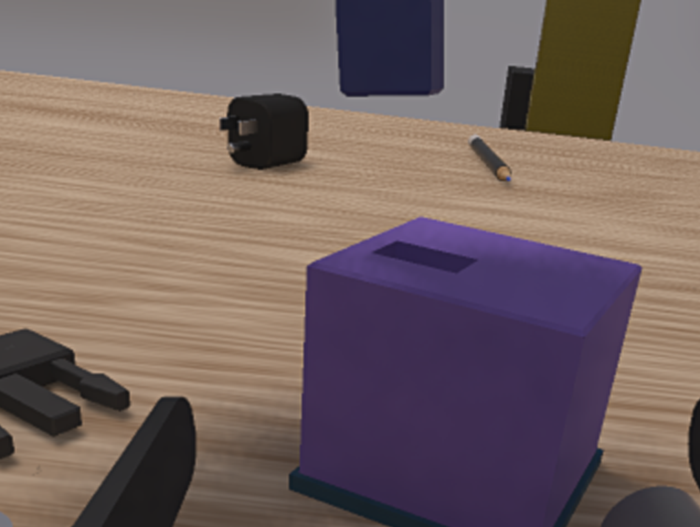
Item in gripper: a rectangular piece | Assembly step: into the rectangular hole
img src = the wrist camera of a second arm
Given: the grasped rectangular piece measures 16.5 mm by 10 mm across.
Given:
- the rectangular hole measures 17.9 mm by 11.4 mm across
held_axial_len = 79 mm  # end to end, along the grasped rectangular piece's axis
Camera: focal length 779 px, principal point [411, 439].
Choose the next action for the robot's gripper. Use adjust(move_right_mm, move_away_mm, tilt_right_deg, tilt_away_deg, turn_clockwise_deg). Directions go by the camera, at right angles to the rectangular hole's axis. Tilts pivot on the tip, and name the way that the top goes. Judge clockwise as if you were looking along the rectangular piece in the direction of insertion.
adjust(8.8, -4.2, 7, -4, 11)
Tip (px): [393, 95]
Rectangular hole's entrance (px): [425, 256]
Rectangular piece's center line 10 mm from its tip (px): [391, 32]
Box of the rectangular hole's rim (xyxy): [370, 240, 479, 273]
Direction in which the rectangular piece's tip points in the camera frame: [0.02, 0.90, 0.43]
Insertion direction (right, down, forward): [-0.10, 0.87, 0.49]
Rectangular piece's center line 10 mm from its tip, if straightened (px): [398, 32]
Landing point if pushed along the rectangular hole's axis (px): [380, 245]
